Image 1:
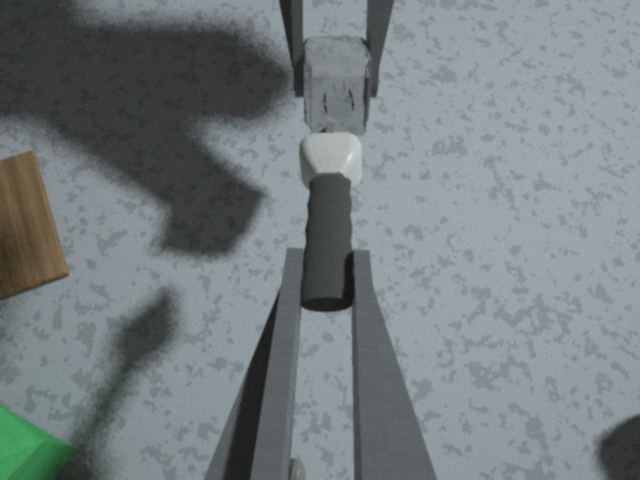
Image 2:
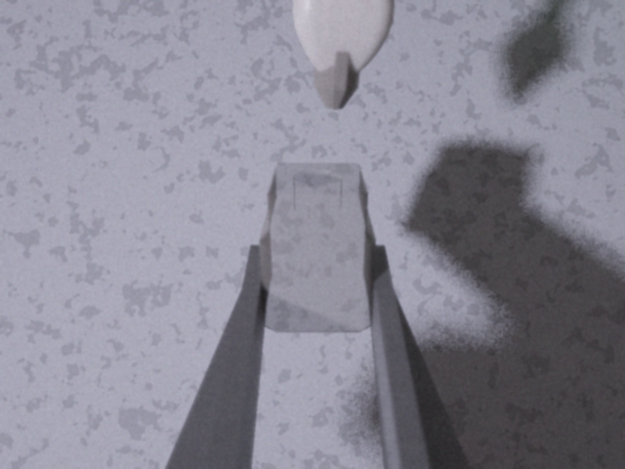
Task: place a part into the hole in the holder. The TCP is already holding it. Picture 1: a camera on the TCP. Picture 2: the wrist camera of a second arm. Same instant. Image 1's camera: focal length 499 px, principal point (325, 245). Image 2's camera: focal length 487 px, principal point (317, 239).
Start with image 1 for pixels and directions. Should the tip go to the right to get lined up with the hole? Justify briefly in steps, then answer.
Tip at (331, 132), hole at (339, 107)
Gap along the axis ≈ 10.6 mm
Pushed straight in, it lands at (329, 112)
Its miss has a component of 10.4 px to the left
Scale that way ≈ 3.88 px/mm
Offset = 10.4 / 3.88 = 2.7 mm
Answer: Yes
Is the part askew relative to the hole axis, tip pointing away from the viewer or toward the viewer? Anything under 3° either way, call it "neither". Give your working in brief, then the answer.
If it were straight, the part would be seen about 30° from end-on
It's seen about 28° from end-on
Its back end leans 30 - 28 = 2° toward the viewer, so its tip points away from the viewer
Answer: neither
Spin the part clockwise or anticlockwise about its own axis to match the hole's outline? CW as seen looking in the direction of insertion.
Clockwise
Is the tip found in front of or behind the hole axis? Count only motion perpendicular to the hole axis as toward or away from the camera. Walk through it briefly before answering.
Image 1: tip at (331, 132), hole at (339, 107)
Image 2: tip at (334, 107), hole at (317, 176)
Let g be the gap along the axis, d the offset away from image 1's camera, and s the offset to the right in image 1
s ≈ -2.7 mm
In image 1 it looks 5.5 mm out along the axis: 0.45 g + 0.89 d + 0.02 s = 5.5
In image 2 it looks 10.5 mm out along the axis: 0.96 g + 0.29 d - 0.04 s = 10.5
Solving: g = 10.6 mm, d = 0.9 mm
Answer: Behind
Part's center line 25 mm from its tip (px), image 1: (329, 191)
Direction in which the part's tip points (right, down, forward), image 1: [0.02, -0.66, 0.75]
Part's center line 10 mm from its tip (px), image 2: (339, 37)
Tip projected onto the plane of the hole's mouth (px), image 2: (333, 174)
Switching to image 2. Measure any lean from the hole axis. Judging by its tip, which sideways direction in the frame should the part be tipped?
Right
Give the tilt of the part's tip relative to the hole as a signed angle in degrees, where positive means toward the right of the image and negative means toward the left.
-4°
